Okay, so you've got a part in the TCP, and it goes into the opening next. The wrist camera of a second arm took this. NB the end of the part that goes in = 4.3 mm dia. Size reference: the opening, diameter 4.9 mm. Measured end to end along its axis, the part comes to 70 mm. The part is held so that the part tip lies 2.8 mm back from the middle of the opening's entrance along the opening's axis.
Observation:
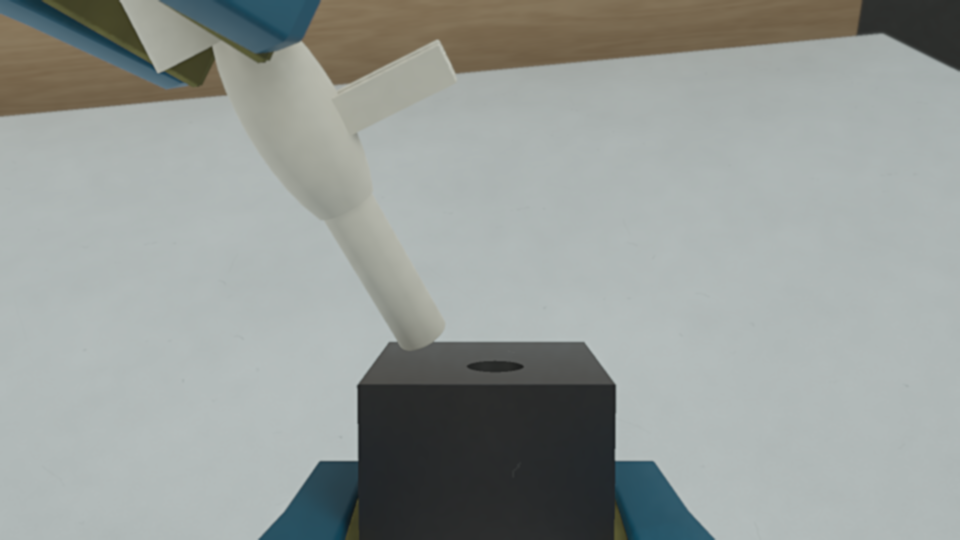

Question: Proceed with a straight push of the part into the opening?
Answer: No. Tilt the part's rear end 26° to the right and 21° further from the camera, pivoting on its tip. Move the part 6.0 mm to the right. Then push it straight in.
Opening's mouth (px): (495, 366)
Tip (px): (423, 335)
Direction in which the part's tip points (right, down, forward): [0.43, 0.81, 0.40]
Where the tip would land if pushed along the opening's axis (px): (423, 367)
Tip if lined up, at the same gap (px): (495, 333)
